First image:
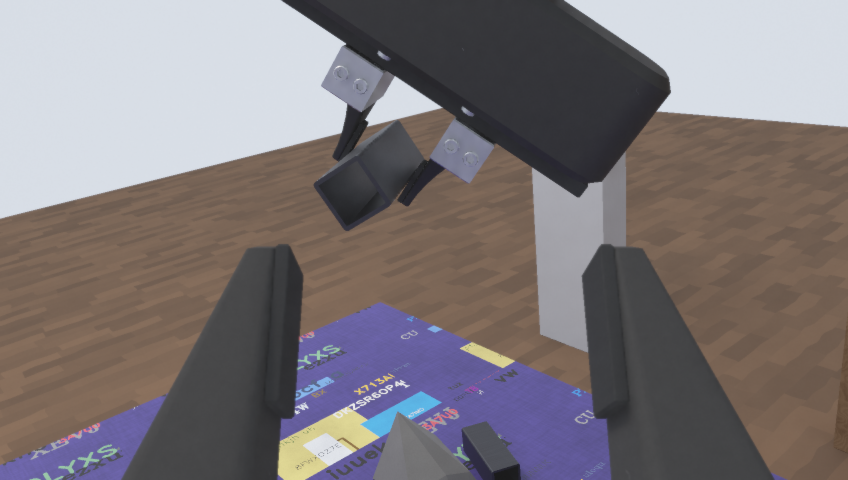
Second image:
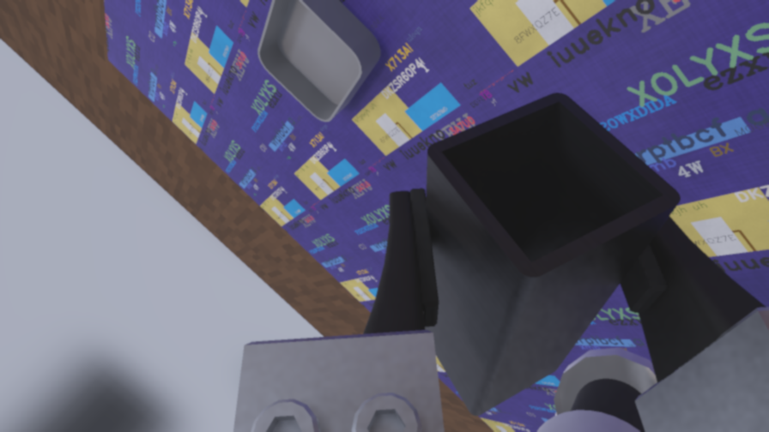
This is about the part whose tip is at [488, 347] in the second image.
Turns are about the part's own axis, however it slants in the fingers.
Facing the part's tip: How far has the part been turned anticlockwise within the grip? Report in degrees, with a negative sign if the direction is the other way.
-24
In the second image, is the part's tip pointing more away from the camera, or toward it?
away
